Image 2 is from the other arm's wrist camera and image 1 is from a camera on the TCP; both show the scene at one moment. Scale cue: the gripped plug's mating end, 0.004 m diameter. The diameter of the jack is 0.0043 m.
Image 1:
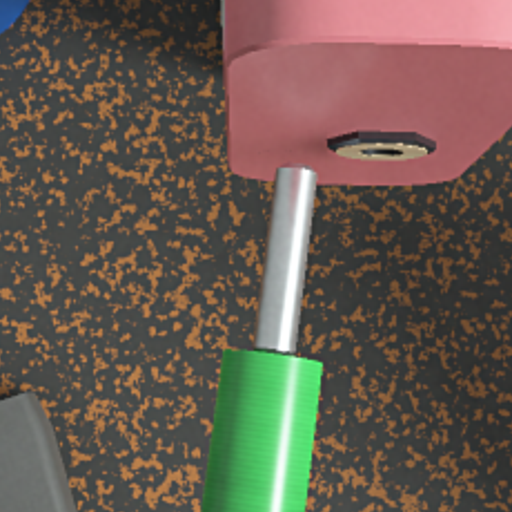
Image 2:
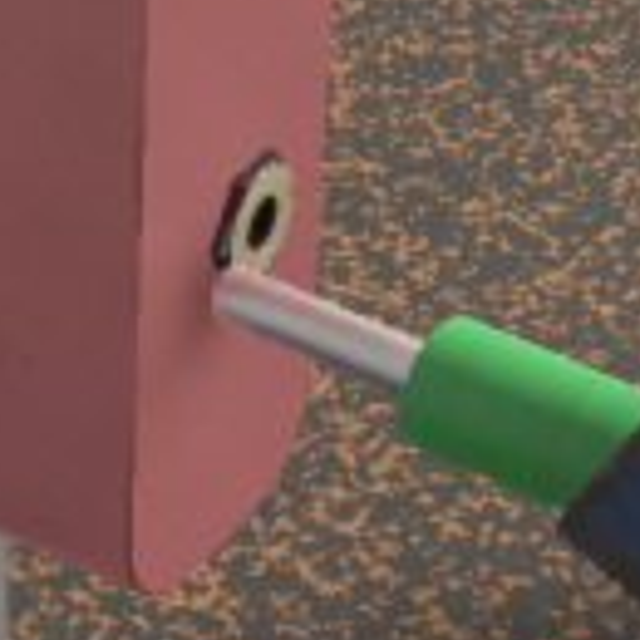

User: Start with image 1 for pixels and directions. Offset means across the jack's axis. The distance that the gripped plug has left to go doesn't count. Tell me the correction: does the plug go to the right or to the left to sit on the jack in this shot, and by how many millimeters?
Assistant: To the right, 8.0 millimeters
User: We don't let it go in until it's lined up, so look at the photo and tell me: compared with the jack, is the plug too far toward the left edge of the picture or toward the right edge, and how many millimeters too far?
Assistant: Toward the left edge, 8.0 mm
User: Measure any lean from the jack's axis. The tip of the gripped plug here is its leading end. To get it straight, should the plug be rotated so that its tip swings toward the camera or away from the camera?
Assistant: Toward the camera
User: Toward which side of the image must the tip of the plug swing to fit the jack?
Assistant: Left
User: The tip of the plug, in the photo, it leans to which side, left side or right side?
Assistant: right
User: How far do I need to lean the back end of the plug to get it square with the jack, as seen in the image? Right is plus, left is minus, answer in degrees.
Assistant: 6°
